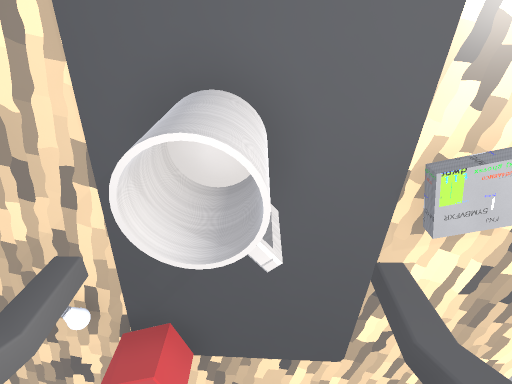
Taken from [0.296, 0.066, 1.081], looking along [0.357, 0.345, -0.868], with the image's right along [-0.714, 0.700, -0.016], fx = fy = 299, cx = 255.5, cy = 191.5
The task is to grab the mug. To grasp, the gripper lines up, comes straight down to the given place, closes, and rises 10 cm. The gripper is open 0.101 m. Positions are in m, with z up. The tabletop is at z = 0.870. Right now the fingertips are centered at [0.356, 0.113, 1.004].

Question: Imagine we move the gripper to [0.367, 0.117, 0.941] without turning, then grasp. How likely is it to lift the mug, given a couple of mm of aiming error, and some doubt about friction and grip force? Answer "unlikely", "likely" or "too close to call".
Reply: unlikely
